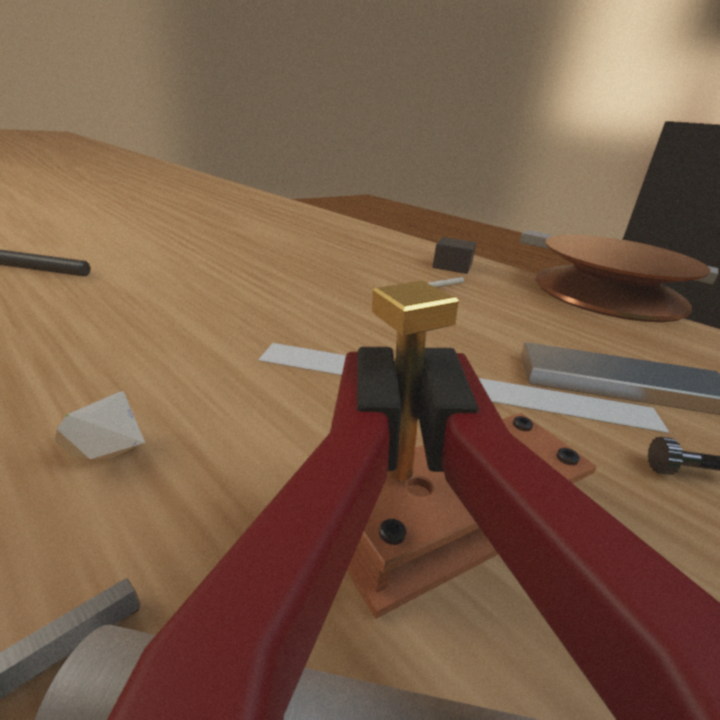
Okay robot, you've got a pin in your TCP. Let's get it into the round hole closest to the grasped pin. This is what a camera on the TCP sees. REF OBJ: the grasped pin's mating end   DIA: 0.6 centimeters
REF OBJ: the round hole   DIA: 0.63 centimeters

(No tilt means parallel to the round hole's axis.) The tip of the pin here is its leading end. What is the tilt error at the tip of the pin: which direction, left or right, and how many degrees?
Right, 4°
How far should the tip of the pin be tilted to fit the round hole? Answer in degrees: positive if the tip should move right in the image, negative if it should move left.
-4°
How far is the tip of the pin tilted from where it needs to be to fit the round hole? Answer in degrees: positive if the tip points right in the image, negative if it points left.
+4°
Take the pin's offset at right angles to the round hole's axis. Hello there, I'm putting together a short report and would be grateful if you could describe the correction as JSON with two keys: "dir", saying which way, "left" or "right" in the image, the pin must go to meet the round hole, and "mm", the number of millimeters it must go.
{"dir": "right", "mm": 5.0}
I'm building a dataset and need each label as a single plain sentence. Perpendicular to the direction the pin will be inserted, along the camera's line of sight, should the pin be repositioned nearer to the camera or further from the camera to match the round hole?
It should be repositioned nearer to the camera.
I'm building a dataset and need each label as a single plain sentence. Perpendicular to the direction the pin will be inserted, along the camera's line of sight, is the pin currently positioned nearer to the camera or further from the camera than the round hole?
It is positioned further from the camera.
